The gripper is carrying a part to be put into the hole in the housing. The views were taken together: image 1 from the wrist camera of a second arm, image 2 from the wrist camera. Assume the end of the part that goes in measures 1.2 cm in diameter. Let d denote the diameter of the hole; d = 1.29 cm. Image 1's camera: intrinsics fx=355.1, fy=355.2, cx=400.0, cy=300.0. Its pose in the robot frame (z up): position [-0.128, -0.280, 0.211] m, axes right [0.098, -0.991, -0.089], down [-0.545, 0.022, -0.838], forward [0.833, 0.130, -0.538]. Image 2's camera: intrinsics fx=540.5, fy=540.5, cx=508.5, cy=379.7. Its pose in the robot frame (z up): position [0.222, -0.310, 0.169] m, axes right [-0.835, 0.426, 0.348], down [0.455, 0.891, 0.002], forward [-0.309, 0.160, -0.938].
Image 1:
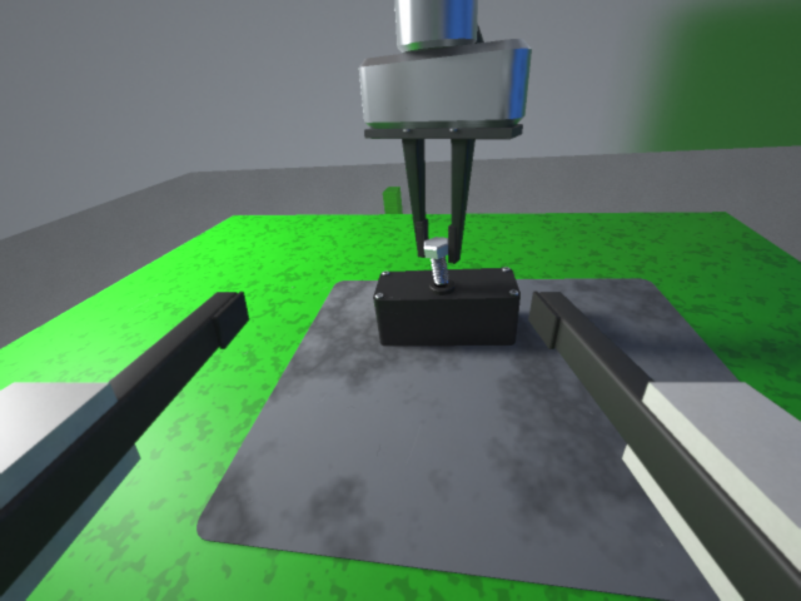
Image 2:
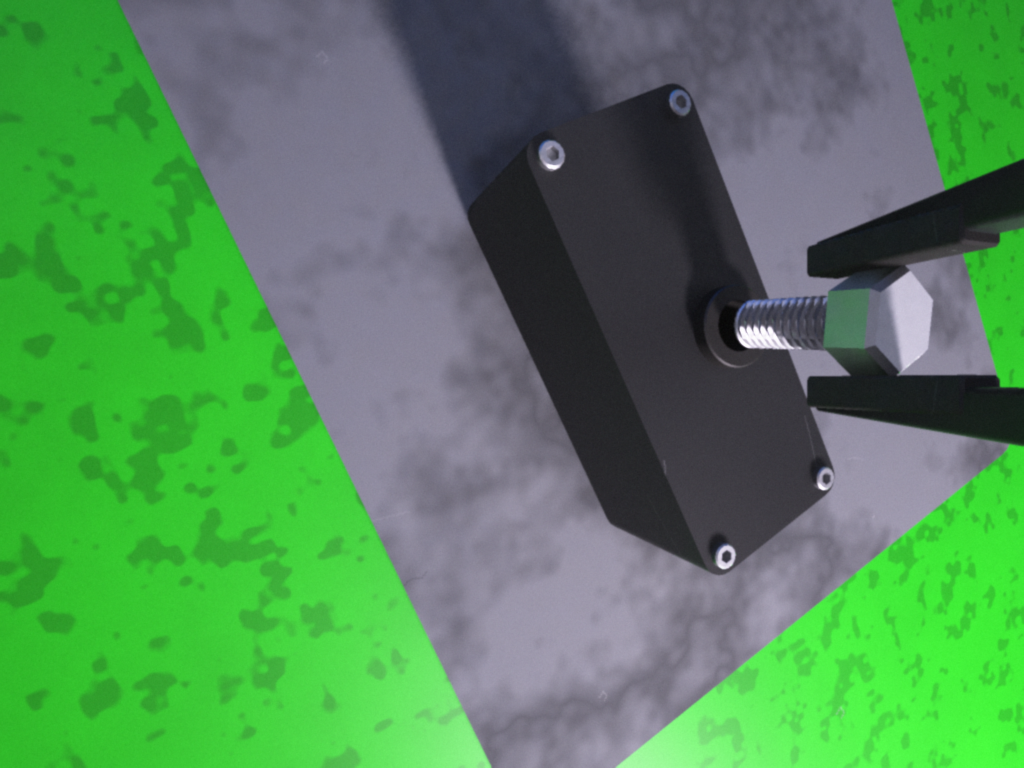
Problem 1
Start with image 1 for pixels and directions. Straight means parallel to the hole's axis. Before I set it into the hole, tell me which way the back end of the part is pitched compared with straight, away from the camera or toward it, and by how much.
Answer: Toward the camera by 2°
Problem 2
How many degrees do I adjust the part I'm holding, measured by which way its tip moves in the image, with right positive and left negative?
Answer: -6°
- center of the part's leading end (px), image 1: (442, 280)
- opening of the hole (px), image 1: (442, 284)
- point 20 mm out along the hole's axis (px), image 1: (441, 262)
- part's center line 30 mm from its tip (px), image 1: (436, 247)
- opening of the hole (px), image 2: (738, 325)
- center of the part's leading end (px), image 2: (750, 324)
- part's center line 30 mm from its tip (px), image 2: (878, 322)
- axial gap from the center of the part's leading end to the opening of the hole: 3.6 mm
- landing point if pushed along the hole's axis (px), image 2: (739, 325)
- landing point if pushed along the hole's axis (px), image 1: (442, 284)
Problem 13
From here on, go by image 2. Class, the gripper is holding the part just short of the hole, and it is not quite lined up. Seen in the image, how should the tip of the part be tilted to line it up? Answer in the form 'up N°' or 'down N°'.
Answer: down 5°
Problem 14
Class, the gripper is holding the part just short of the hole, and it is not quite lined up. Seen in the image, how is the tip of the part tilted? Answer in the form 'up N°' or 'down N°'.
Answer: up 5°
